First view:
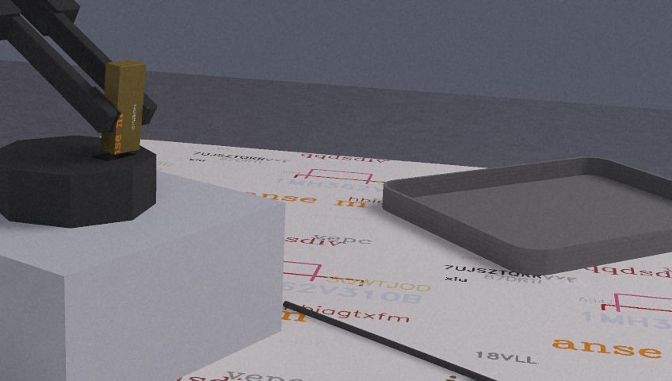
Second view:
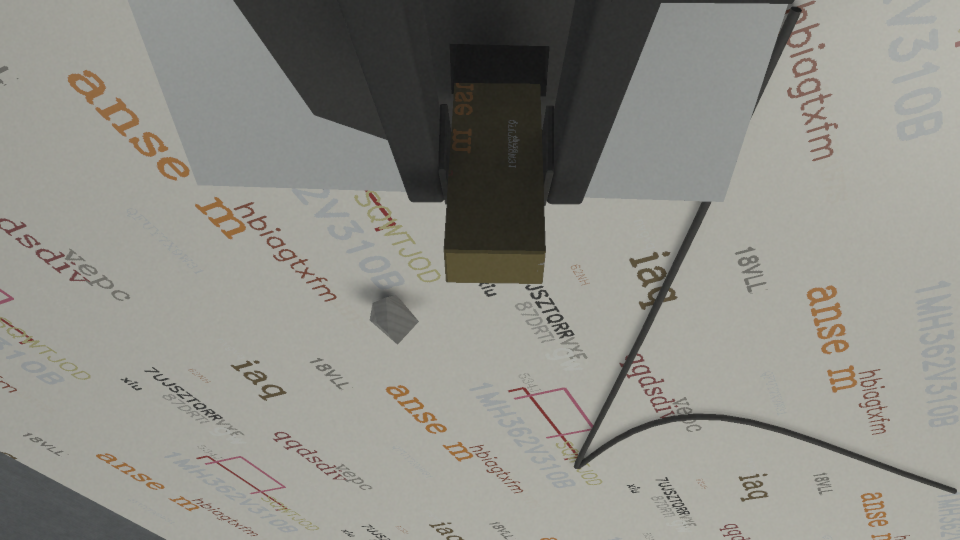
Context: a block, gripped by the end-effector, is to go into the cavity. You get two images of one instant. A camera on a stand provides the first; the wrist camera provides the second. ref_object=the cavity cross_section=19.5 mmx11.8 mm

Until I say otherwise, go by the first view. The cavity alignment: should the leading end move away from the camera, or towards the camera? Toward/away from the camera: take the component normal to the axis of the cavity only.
away
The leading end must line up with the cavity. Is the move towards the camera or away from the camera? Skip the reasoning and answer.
away
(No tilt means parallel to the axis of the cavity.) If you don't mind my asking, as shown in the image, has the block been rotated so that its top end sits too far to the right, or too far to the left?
Its top end sits 4° too far to the right.
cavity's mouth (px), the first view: (113, 155)
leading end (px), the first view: (120, 150)
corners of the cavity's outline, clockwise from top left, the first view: (89, 157), (119, 150), (136, 154), (107, 161)
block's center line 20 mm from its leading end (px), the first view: (122, 109)
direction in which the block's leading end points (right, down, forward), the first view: [-0.12, 0.95, 0.29]
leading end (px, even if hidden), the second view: (496, 99)
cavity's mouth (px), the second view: (499, 70)
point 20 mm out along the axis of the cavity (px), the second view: (495, 134)
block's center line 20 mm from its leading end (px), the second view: (495, 171)
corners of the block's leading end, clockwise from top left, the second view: (456, 83), (537, 84), (535, 116), (457, 115)
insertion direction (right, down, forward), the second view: [0.05, -0.75, 0.65]
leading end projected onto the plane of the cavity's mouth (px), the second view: (497, 89)
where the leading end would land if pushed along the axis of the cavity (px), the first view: (120, 157)
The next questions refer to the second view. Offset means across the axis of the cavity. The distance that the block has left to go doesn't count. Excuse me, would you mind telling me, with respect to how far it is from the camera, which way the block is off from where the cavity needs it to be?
Too far from the camera
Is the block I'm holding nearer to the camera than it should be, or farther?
It's farther than it should be.
